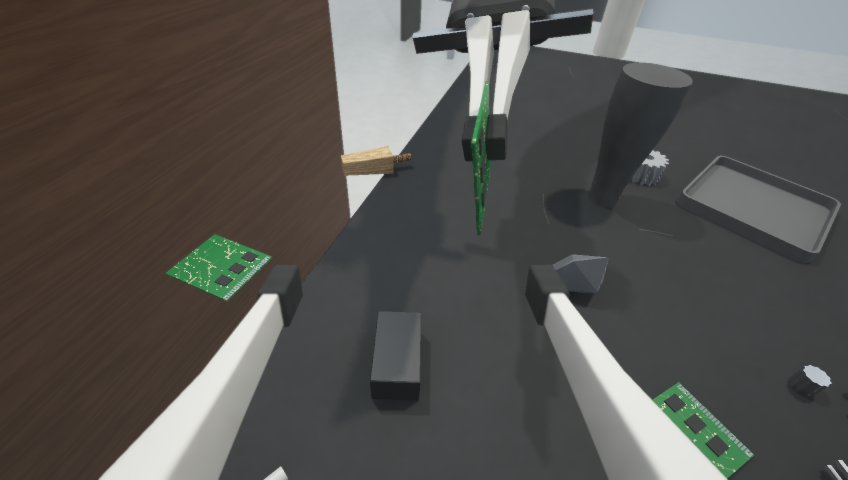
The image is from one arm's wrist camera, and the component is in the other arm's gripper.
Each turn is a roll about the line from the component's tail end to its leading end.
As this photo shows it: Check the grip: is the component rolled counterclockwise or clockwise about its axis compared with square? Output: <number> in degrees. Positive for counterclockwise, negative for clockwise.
-2

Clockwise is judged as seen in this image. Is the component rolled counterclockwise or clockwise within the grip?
Clockwise

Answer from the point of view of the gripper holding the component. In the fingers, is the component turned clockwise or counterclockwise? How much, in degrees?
Counterclockwise, 2°

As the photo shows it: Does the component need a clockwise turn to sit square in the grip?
No
